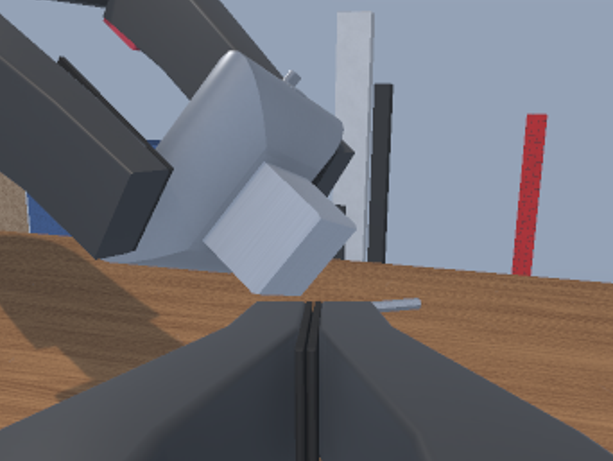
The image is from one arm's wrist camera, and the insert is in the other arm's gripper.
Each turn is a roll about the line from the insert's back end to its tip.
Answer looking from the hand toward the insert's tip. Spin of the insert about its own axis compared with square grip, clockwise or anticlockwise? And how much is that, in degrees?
18° anticlockwise
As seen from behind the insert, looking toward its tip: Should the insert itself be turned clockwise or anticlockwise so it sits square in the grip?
clockwise
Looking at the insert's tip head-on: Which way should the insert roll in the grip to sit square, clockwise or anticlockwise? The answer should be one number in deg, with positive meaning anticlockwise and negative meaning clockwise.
18
